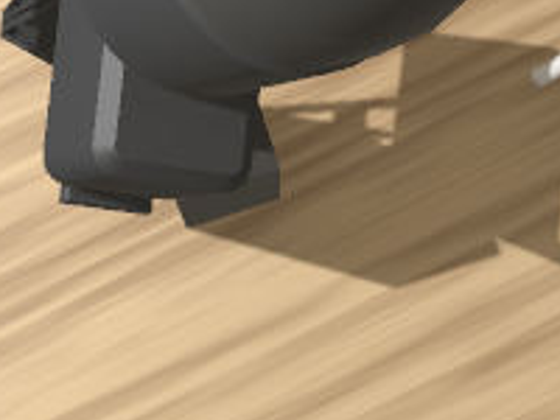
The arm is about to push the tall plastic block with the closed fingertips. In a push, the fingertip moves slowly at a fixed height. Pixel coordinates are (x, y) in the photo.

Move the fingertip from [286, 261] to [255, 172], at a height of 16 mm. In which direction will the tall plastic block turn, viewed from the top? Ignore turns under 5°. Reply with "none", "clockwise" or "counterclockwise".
counterclockwise
